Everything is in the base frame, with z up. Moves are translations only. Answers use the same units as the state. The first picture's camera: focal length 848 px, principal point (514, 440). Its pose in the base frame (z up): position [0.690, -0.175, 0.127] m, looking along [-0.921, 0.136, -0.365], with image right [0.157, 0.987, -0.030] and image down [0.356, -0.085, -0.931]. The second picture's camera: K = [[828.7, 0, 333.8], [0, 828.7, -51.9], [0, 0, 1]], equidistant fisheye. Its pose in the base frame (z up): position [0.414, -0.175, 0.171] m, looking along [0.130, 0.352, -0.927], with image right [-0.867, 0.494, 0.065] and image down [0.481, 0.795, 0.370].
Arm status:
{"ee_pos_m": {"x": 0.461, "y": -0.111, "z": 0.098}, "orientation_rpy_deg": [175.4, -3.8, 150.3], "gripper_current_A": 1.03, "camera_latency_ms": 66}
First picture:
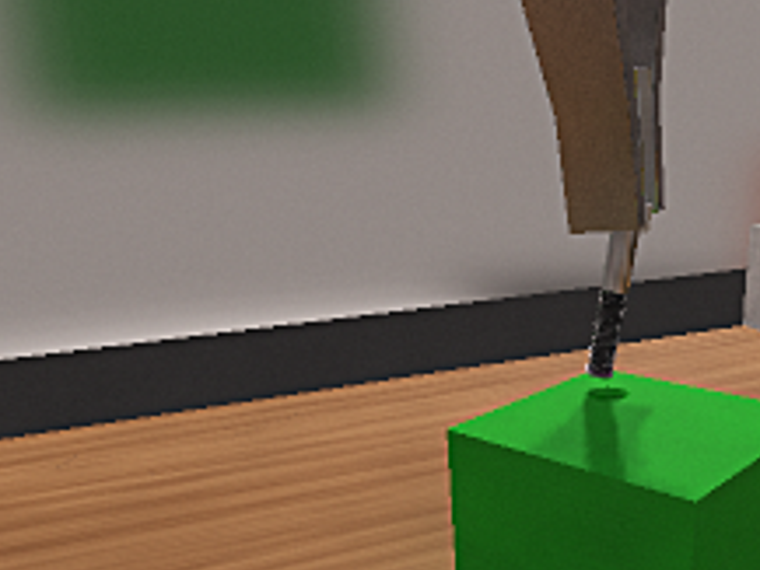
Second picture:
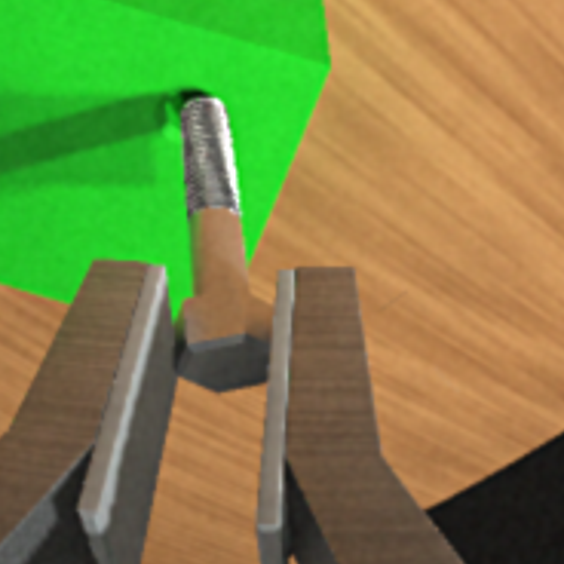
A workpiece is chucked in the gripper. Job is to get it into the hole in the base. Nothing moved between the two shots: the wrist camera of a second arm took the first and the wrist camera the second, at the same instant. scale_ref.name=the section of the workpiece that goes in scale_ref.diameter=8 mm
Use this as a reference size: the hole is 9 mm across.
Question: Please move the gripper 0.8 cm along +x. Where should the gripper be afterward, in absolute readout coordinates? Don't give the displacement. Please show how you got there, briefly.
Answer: Now at {"x": 0.461, "y": -0.111, "z": 0.098}
Move by {"x": 0.008, "y": 0.000, "z": 0.000}
x: 0.461 + 0.008 = 0.469
y: -0.111 + 0.000 = -0.111
z: 0.098 + 0.000 = 0.098
Final answer: {"x": 0.469, "y": -0.111, "z": 0.098}
